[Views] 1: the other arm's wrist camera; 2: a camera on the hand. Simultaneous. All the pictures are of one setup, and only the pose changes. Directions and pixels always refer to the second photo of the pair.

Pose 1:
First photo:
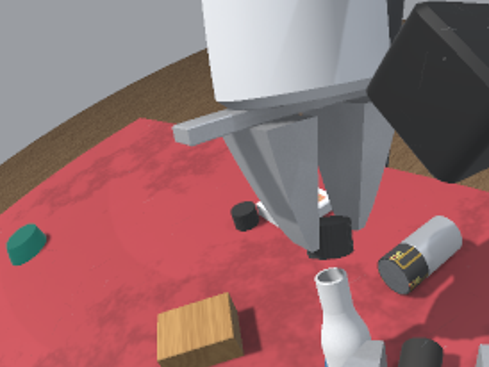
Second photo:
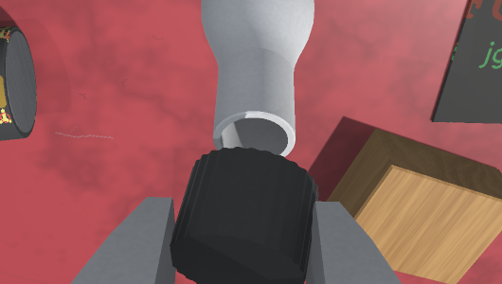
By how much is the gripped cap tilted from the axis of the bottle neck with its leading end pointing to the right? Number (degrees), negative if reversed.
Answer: 10
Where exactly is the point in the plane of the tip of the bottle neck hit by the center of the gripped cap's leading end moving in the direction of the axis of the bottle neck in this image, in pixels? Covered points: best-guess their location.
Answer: (256, 122)

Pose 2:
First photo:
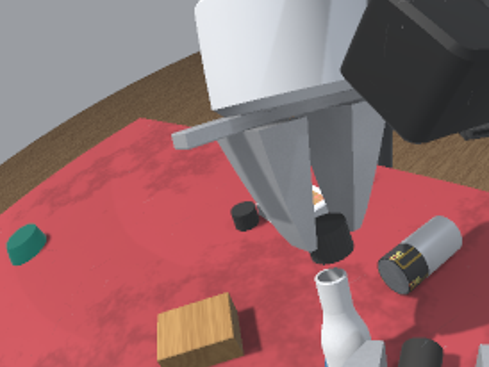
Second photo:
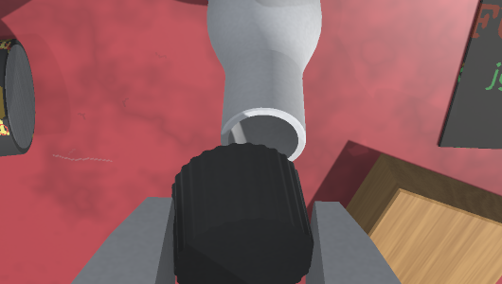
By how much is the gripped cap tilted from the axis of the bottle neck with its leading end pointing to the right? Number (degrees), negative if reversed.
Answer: -8
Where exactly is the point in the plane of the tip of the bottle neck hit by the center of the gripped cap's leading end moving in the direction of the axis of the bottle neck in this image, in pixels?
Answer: (238, 143)

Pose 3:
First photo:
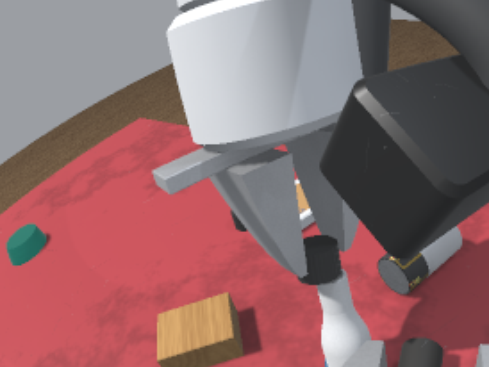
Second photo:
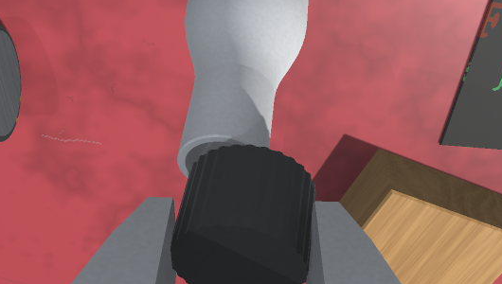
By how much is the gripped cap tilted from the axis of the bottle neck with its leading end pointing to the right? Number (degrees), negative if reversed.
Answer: 3
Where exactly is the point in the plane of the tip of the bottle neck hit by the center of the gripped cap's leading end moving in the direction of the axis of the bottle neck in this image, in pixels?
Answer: (254, 168)

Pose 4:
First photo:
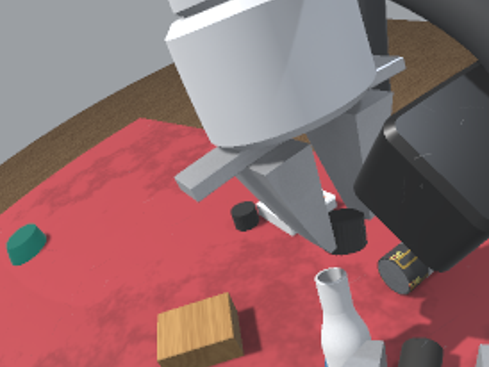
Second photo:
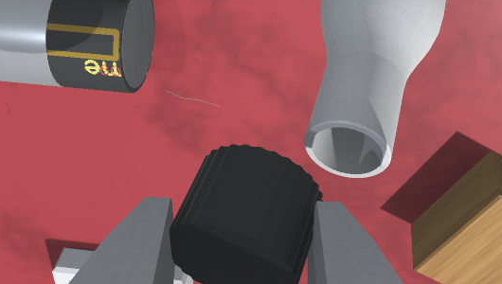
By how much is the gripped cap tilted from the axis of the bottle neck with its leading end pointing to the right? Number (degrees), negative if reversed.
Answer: 3
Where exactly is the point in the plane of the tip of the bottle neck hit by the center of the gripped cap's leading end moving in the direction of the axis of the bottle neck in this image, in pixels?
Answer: (278, 139)

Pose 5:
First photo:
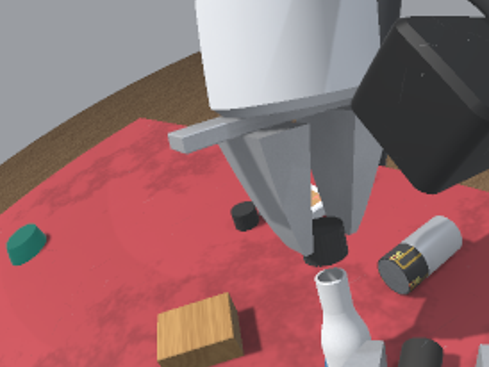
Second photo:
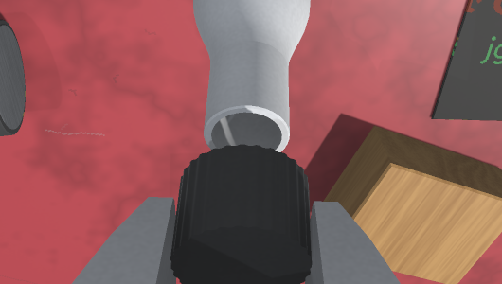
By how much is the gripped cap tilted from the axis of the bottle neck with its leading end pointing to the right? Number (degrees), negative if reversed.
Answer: 0
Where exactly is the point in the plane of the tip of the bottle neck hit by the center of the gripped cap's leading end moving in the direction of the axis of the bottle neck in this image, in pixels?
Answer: (246, 136)

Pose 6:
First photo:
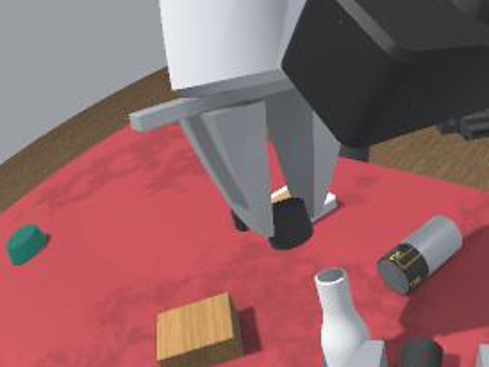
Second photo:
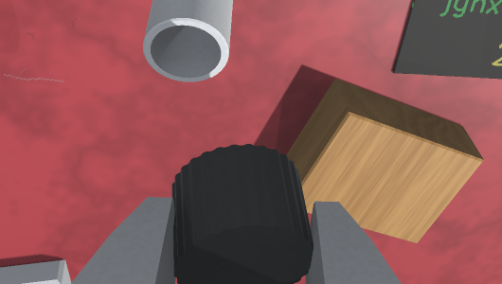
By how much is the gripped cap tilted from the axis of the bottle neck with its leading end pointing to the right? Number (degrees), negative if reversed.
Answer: -8
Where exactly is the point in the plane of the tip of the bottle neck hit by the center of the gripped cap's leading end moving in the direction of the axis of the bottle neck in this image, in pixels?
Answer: (241, 93)
